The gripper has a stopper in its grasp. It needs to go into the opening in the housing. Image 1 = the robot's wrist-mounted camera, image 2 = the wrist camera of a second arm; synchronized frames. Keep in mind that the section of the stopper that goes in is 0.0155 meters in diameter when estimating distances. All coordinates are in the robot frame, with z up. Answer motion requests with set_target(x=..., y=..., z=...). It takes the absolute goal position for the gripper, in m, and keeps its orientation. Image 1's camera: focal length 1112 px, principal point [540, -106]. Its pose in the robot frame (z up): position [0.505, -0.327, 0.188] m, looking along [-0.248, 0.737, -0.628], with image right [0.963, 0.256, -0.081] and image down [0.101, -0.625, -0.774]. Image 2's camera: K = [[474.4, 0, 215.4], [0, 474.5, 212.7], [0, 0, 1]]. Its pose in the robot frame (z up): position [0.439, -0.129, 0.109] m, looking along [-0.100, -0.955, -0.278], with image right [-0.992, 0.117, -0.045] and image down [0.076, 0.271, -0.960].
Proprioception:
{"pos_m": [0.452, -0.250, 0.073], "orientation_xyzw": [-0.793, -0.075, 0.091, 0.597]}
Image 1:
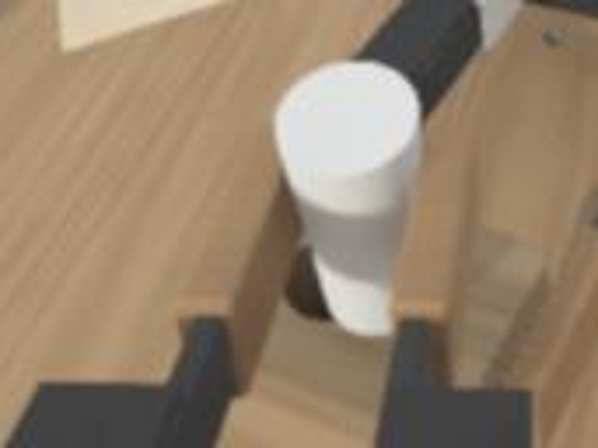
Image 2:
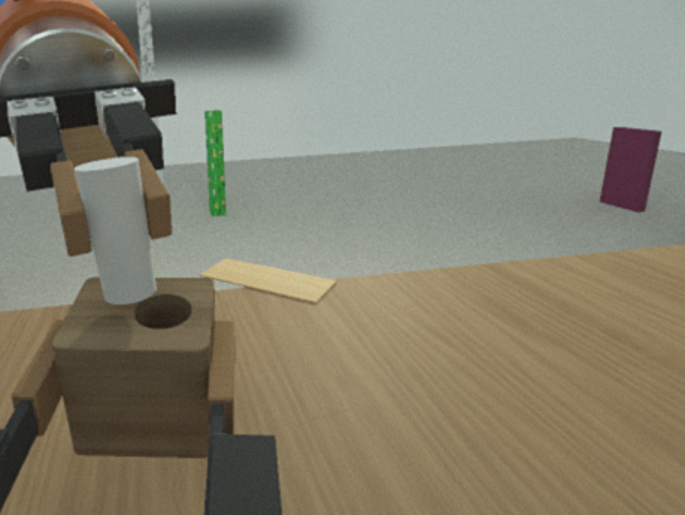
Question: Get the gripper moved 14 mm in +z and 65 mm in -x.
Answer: set_target(x=0.387, y=-0.250, z=0.087)
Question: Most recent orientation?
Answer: [-0.793, -0.075, 0.091, 0.597]
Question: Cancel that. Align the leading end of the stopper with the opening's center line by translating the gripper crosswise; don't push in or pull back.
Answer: set_target(x=0.443, y=-0.246, z=0.072)
